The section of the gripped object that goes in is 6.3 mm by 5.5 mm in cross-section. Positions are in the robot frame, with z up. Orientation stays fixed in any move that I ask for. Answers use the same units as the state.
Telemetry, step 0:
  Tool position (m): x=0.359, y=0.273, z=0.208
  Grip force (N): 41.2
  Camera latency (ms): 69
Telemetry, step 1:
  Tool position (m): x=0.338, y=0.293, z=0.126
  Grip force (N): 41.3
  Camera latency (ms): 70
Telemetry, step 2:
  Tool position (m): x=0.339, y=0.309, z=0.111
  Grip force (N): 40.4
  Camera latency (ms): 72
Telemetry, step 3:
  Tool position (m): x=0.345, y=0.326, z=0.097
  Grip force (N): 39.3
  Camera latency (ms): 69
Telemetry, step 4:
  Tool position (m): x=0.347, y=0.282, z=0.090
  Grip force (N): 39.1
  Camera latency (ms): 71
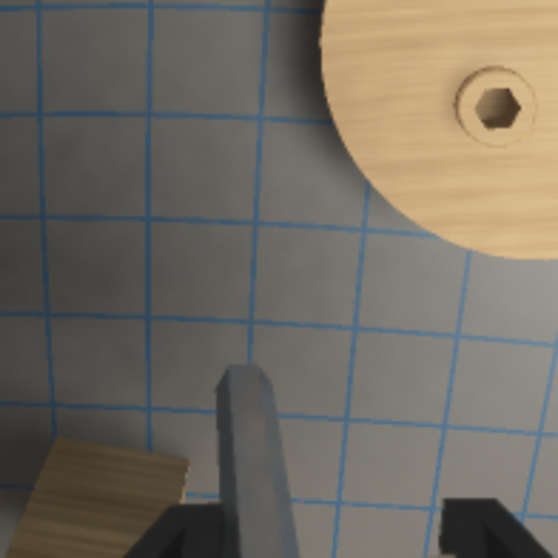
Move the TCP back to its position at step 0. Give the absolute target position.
x=0.359, y=0.273, z=0.208
